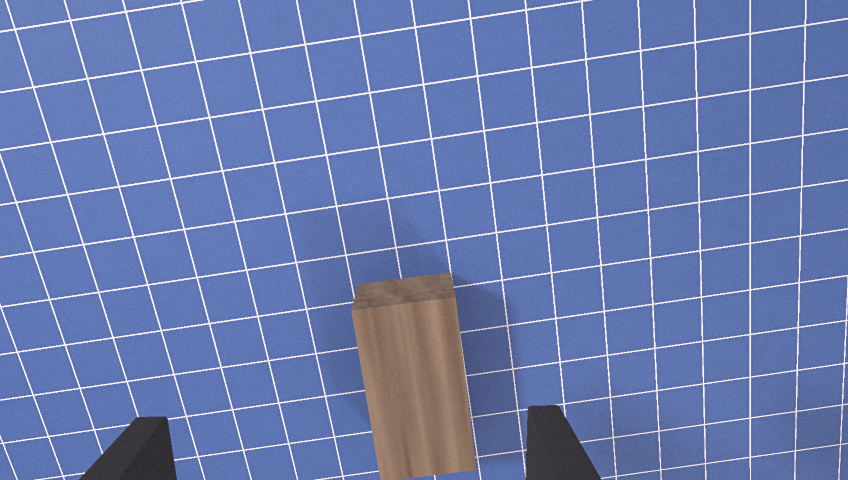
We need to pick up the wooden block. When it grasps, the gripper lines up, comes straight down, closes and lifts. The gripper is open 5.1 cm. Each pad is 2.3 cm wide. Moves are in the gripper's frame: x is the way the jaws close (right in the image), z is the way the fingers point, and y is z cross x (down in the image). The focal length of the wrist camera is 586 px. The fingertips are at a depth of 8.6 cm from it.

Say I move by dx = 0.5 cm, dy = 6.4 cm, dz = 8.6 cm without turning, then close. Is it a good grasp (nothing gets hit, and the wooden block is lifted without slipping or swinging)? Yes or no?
Yes

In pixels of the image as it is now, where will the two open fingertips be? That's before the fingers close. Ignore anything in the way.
(322, 474) and (483, 469)

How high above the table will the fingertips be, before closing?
1.1 cm

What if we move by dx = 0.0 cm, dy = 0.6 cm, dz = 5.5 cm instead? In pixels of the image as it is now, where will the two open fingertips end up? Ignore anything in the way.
(269, 350) and (481, 345)

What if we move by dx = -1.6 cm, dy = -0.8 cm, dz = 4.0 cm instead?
(166, 324) and (412, 317)

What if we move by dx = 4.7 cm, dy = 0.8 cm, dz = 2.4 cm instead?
(477, 429) and (743, 422)
